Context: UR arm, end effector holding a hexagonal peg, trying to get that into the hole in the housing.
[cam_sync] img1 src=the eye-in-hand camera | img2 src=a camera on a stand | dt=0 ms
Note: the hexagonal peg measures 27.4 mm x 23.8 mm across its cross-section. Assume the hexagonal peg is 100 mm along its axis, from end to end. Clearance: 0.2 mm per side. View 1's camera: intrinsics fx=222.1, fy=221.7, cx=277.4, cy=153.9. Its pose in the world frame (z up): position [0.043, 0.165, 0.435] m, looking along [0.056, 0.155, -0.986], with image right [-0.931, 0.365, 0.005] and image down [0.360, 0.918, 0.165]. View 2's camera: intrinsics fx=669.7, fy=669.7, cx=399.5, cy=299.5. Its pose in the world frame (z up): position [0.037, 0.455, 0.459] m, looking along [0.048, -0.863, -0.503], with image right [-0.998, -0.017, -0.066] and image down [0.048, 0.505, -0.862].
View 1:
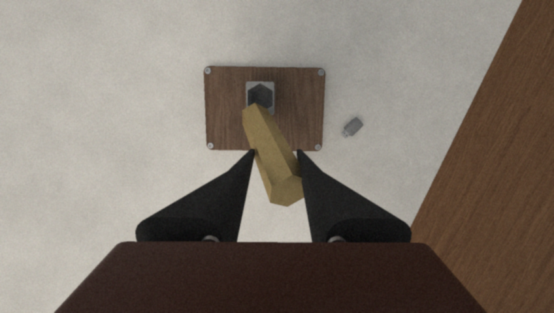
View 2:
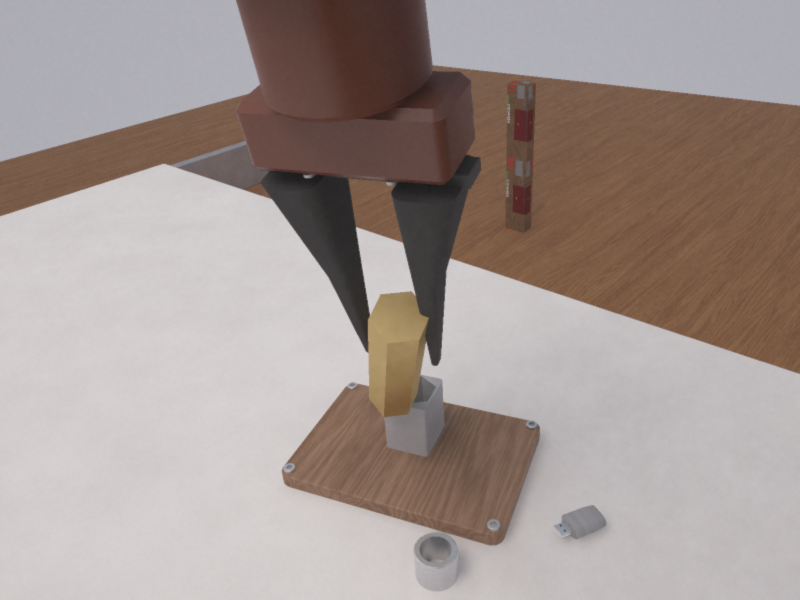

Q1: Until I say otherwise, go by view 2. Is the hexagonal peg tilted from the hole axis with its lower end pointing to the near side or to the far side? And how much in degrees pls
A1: Far side, 32 degrees
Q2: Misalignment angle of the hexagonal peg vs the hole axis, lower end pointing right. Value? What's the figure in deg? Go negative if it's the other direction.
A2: -4
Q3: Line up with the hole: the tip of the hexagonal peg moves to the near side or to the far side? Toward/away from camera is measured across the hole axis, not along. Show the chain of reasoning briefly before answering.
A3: Lower end at (393, 395), hole at (413, 389)
Gap along the axis ≈ 7.8 mm
Pushed straight in, it lands at (394, 406)
Its miss has a component of 15.0 px to the near side
Scale that way ≈ 1.09 px/mm
Offset = 15.0 / 1.09 = 13.8 mm
Final answer: Far side
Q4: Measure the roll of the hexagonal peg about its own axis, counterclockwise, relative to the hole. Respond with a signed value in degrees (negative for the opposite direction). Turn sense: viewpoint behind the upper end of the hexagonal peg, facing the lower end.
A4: 0
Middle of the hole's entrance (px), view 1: (260, 98)
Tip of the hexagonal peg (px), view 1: (254, 116)
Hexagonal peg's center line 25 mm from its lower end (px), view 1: (260, 129)
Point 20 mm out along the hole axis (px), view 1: (258, 96)
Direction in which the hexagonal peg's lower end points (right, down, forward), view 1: [-0.29, -0.59, 0.76]
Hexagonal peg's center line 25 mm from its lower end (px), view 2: (394, 379)
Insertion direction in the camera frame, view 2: [0.07, 0.86, 0.50]
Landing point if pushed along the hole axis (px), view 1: (255, 116)
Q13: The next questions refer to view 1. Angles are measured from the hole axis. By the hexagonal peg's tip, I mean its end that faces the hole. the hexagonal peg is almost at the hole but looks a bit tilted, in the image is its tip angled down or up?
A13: its tip is angled up.
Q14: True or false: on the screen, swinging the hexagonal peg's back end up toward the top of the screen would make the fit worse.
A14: False
